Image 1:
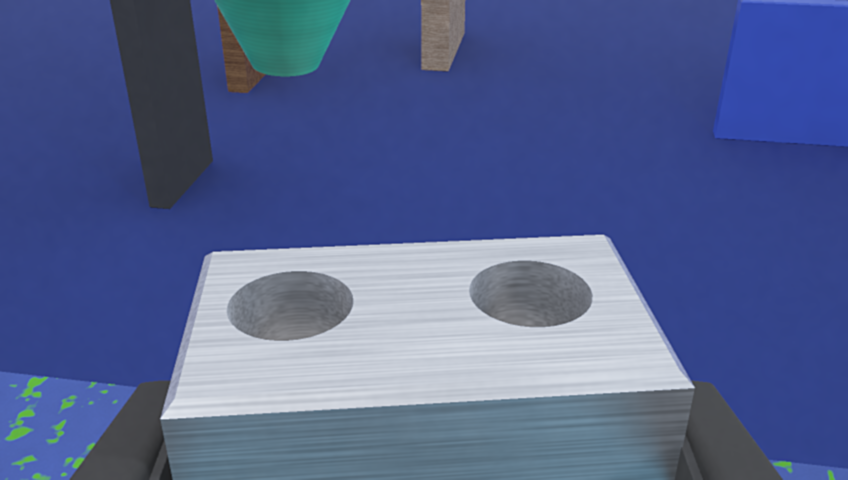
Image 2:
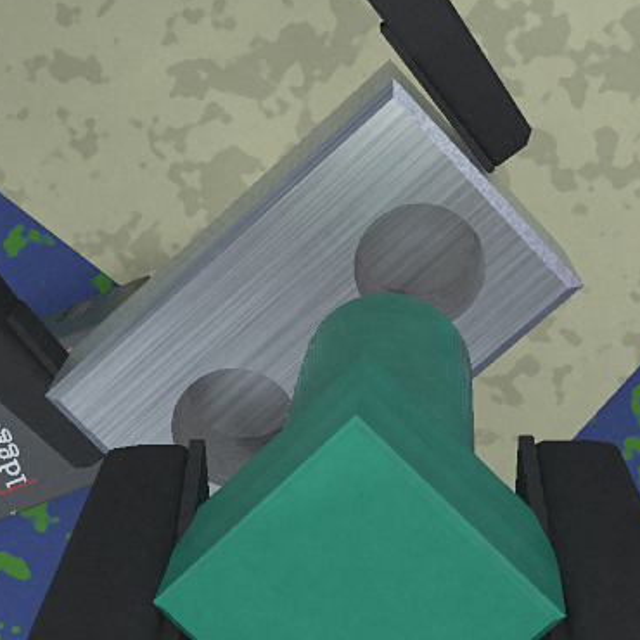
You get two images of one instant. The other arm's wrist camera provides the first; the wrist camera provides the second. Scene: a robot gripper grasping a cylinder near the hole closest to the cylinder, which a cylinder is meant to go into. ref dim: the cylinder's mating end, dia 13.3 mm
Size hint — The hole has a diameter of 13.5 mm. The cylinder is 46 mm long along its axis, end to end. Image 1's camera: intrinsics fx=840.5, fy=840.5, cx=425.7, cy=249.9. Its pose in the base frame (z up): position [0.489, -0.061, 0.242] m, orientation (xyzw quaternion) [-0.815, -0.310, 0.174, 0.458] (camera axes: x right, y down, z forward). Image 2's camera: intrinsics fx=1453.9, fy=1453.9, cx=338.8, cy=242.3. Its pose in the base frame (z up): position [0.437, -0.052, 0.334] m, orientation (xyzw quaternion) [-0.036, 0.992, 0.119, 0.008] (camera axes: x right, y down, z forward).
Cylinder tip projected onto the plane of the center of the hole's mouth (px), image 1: (307, 319)
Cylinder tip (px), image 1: (285, 64)
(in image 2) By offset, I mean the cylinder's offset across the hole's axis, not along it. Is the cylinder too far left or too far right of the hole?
left
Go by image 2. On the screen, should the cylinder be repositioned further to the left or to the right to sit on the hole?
It should be repositioned further to the right.
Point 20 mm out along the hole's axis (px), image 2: (429, 327)
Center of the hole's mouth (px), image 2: (419, 267)
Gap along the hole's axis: 2.72 cm
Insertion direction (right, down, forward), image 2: [0.01, -0.25, 0.97]
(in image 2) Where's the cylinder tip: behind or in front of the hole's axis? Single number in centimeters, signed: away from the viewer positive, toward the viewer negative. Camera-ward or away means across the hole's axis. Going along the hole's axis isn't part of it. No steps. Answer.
-0.15
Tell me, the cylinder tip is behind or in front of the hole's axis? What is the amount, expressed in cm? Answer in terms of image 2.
0.15 cm in front
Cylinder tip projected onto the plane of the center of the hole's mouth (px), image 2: (384, 257)
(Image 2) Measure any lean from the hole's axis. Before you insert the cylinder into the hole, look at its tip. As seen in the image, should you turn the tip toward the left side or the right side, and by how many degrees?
The left side, 4 degrees
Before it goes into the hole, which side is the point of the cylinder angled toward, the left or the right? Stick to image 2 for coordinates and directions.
It's angled toward the right.
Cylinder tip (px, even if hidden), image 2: (391, 342)
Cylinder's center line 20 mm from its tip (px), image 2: (379, 430)
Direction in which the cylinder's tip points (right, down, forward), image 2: [0.08, -0.25, 0.97]
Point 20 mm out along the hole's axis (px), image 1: (273, 128)
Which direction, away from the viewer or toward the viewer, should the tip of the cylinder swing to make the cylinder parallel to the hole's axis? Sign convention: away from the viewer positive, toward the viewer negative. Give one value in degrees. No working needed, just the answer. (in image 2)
-1
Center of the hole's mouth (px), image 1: (290, 303)
